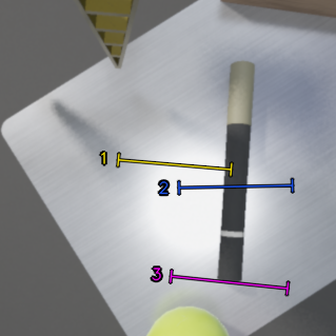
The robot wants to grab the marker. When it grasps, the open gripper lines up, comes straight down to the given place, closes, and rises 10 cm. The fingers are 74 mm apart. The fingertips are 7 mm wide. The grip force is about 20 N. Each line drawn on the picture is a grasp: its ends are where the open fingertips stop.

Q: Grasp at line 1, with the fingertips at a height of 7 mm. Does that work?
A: No.
